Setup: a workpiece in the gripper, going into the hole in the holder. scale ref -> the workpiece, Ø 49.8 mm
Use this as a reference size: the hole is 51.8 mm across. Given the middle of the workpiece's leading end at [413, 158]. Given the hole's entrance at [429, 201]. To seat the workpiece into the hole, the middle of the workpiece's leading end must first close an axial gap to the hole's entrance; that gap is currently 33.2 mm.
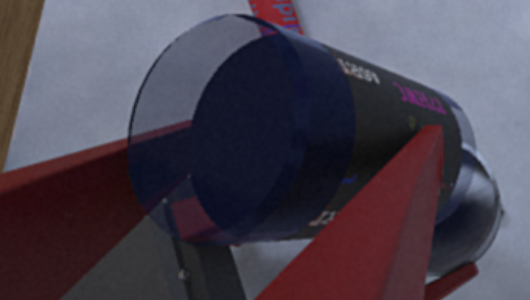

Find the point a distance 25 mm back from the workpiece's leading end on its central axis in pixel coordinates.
[368, 150]
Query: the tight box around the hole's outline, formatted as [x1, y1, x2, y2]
[363, 139, 493, 267]
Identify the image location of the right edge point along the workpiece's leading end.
[473, 156]
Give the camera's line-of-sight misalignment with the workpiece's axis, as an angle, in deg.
33
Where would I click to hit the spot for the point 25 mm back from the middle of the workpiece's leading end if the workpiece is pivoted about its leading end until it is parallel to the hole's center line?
[396, 136]
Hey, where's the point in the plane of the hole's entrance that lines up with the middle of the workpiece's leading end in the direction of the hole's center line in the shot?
[431, 180]
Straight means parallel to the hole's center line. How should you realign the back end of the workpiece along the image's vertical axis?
Tilt it up
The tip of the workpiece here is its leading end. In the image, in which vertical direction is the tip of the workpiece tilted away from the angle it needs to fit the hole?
Up
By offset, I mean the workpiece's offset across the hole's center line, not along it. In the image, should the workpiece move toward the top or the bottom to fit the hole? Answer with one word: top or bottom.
bottom
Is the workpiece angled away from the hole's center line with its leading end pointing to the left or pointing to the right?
Right
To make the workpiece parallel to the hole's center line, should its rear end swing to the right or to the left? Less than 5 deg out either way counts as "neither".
Right
